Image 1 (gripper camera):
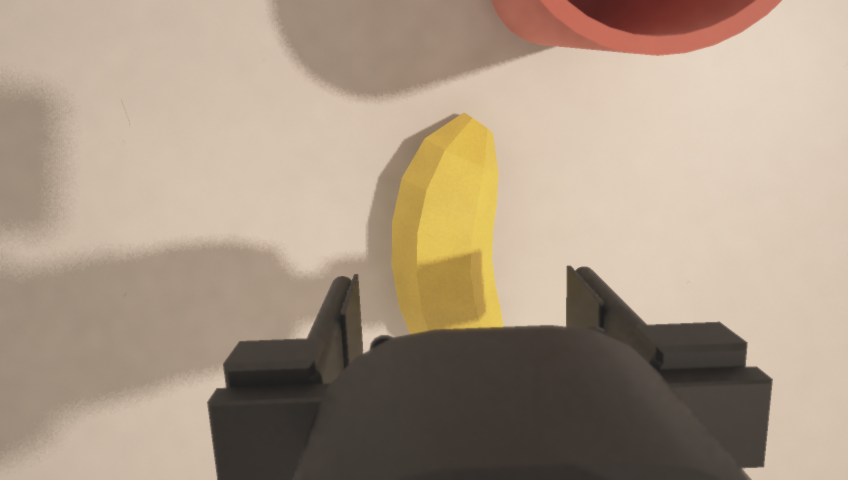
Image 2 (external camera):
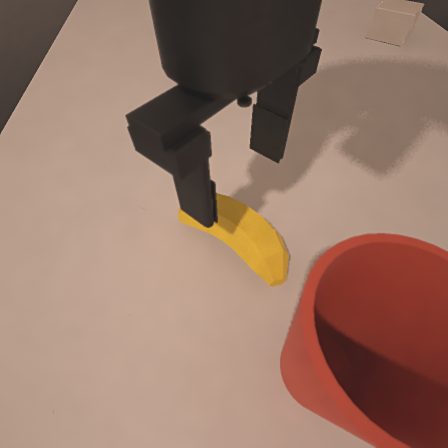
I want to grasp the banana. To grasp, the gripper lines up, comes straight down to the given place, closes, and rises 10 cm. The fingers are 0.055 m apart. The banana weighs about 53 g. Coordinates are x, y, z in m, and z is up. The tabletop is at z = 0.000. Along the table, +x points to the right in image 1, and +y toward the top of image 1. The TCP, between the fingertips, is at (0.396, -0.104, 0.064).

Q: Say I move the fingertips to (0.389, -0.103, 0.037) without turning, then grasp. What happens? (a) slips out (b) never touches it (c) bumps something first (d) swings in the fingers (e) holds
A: b

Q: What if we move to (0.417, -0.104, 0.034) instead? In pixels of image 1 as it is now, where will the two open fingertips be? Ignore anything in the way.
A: (436, 280) and (610, 273)

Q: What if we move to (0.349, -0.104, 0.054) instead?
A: (197, 301) and (391, 293)

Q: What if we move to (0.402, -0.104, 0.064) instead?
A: (385, 312) and (590, 304)

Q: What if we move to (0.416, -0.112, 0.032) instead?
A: (433, 301) and (604, 294)

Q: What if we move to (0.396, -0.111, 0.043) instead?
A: (367, 311) and (549, 304)
